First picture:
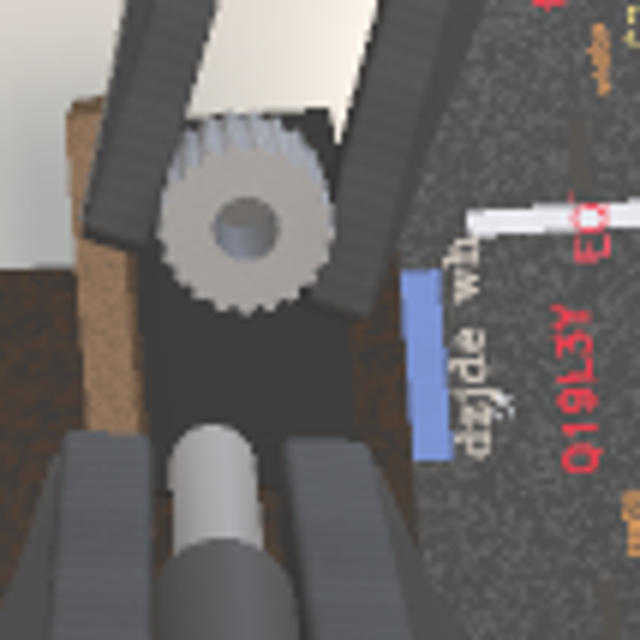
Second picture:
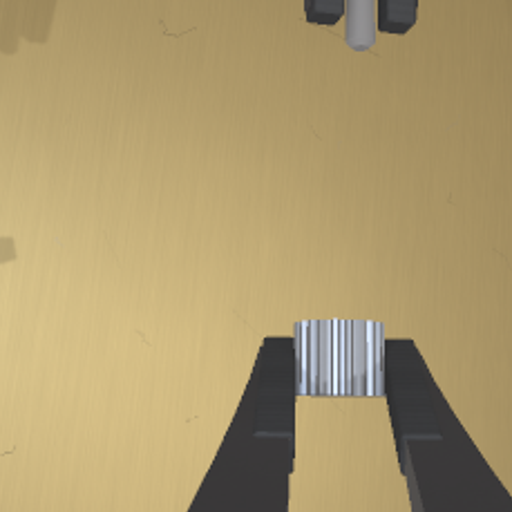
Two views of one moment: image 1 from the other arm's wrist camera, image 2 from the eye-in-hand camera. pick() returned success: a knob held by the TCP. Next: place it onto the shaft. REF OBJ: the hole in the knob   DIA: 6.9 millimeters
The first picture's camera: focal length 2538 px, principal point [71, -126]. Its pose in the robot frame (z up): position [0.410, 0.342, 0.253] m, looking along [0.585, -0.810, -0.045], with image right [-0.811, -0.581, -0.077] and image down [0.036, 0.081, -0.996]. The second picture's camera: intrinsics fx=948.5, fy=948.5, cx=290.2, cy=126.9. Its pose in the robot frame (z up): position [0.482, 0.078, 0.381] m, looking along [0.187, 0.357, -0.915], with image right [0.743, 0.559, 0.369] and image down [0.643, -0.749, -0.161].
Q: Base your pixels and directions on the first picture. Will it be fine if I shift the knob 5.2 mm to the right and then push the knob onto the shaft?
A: No. That move goes the wrong way. Move the knob 5.2 mm to the left. Then guide it straight on.
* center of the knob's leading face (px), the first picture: [246, 229]
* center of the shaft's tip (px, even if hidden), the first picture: [212, 457]
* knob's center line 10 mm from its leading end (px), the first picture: [242, 202]
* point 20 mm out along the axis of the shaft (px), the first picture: [206, 370]
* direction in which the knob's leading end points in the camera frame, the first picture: [-0.03, 0.16, -0.99]
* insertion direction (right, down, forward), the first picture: [-0.03, 0.16, -0.99]
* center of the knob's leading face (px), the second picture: [339, 323]
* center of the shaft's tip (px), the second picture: [360, 48]
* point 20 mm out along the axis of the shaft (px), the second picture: [361, 134]
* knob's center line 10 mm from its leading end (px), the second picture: [339, 374]
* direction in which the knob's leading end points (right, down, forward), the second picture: [0.02, -0.96, 0.29]
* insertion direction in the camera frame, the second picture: [0.02, -0.96, 0.29]
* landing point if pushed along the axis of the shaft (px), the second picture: [339, 44]
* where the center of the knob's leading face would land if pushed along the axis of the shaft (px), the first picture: [276, 453]
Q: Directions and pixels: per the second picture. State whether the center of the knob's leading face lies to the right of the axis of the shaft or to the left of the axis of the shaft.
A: left
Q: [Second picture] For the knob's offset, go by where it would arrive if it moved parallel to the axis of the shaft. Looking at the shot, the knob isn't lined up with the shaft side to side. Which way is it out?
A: Left
